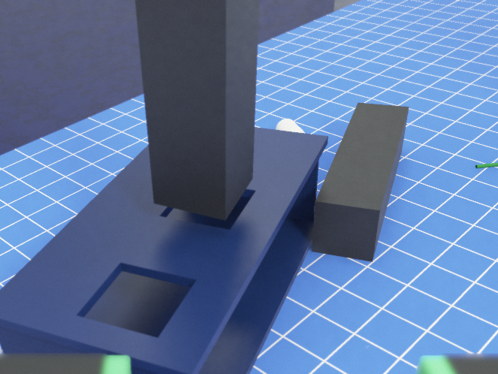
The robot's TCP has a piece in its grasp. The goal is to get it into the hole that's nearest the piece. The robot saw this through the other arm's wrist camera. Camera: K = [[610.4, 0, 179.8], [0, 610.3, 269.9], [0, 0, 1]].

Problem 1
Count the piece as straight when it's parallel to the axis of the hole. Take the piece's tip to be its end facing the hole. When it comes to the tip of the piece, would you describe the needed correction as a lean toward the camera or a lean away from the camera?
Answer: Toward

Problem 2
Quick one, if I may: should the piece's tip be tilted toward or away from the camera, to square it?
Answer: Toward

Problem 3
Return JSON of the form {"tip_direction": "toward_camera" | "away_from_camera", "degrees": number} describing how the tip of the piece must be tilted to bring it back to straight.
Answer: {"tip_direction": "toward_camera", "degrees": 4}

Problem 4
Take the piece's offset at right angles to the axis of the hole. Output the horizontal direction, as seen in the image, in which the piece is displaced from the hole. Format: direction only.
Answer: left

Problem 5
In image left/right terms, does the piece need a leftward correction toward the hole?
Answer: No

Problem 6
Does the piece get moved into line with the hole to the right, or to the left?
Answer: right

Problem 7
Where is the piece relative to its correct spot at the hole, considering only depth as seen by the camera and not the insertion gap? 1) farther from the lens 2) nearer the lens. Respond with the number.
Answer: 2

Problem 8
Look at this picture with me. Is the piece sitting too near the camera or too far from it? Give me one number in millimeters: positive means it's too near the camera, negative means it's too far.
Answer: +9.1 mm

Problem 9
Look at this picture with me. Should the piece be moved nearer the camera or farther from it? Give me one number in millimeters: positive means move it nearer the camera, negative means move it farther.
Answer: -9.1 mm

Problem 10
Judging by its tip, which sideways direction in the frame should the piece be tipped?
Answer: Right

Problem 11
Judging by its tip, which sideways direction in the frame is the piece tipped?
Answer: Left

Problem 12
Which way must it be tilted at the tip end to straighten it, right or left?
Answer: right
